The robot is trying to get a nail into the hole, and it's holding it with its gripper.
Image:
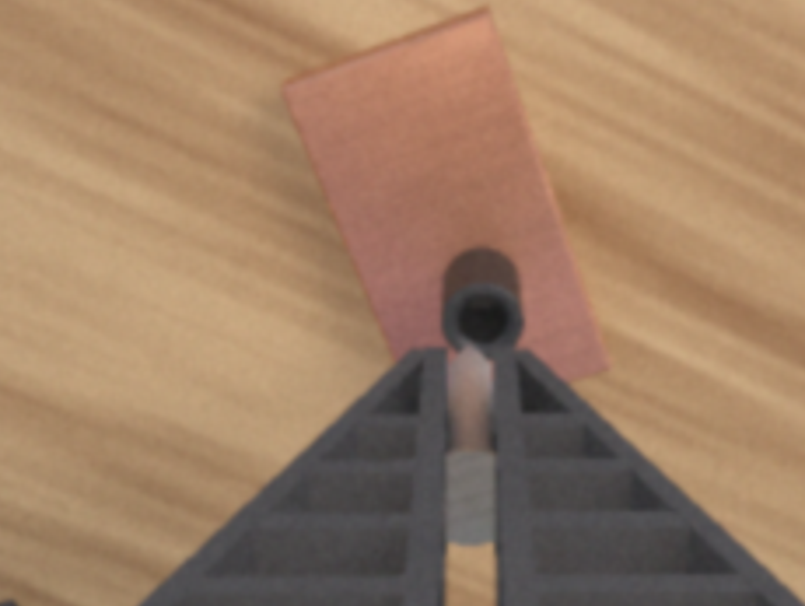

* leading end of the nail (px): [469, 346]
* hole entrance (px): [482, 323]
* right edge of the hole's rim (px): [507, 323]
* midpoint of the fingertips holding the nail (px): [470, 409]
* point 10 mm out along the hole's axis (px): [483, 351]
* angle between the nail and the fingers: 0°
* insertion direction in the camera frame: [0.00, -0.43, 0.90]
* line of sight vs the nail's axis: 23°
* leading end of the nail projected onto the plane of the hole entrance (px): [469, 338]
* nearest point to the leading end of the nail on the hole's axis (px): [482, 331]
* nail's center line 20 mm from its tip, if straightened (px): [470, 406]
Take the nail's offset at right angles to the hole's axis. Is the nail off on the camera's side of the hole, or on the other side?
the other side
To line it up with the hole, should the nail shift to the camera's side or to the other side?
the camera's side
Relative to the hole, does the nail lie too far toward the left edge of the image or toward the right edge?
It lies too far toward the left edge.
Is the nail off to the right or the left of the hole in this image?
The left
